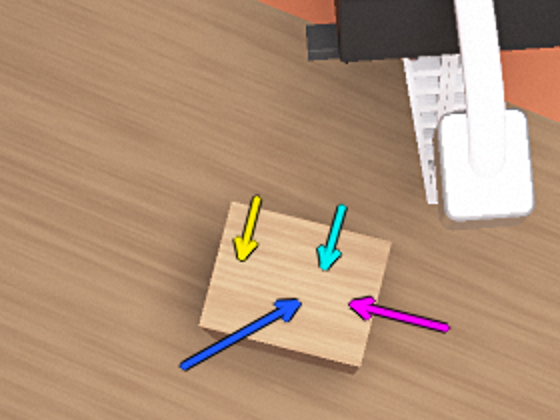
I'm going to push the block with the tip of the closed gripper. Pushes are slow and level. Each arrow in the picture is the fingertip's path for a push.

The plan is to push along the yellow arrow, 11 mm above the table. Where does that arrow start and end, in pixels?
From [257, 199] to [241, 257]

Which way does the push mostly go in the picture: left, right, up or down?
down

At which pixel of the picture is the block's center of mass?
[296, 294]

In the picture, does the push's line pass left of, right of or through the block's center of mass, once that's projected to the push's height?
Left of it

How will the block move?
It slides, and turns counterclockwise by about 15° (seen from above).
